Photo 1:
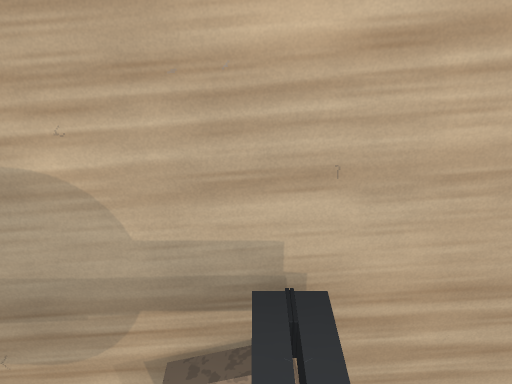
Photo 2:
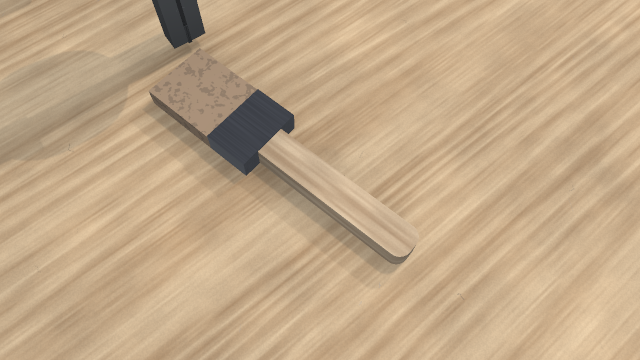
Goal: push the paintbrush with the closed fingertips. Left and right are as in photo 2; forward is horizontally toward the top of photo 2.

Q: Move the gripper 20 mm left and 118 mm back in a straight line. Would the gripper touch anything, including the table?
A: Yes.
